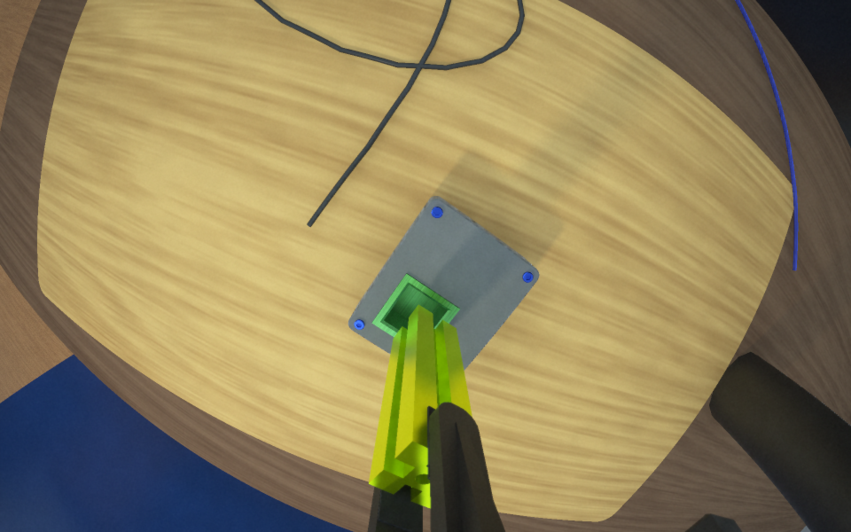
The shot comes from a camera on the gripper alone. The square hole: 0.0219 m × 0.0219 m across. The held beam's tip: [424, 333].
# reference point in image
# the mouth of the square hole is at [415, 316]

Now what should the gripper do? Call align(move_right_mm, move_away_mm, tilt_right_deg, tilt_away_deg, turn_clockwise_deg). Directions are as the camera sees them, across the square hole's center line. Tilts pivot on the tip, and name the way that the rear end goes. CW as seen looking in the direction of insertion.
align(-4.9, -2.6, -1, -2, 0)
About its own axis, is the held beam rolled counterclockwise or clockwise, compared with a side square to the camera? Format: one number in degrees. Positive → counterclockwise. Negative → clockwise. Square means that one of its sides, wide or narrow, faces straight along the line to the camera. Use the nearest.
-34
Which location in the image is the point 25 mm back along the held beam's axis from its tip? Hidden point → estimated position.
[424, 363]
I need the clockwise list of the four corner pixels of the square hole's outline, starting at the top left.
[408, 285], [447, 311], [421, 345], [383, 321]
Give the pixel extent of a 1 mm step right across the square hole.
2.1
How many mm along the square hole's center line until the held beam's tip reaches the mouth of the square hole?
12.2 mm
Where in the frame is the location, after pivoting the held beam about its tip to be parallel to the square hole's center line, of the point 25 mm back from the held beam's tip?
[422, 361]
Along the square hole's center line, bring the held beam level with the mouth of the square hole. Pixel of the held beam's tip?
[425, 322]
